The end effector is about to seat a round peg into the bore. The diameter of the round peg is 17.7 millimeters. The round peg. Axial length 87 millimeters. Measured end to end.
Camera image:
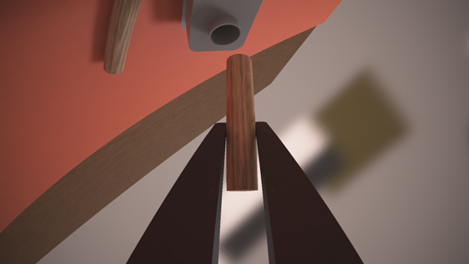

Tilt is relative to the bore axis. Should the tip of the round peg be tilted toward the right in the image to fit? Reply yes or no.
no

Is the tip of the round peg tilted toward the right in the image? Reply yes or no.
yes

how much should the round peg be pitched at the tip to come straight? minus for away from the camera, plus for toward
+5°

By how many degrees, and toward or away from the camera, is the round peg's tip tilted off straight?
5 degrees, away from the camera.

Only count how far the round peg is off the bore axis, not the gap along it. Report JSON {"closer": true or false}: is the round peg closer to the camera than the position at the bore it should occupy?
{"closer": false}

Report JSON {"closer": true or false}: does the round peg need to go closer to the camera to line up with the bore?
{"closer": true}

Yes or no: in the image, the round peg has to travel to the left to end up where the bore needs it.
Yes
